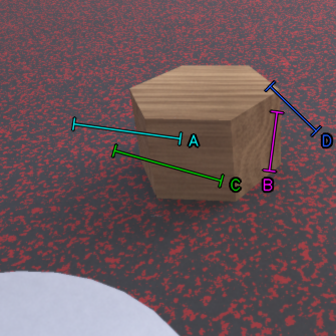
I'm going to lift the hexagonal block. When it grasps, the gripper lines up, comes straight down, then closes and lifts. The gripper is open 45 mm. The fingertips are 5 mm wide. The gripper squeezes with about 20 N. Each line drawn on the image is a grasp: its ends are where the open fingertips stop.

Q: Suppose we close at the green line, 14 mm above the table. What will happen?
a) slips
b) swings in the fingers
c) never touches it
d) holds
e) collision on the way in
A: a
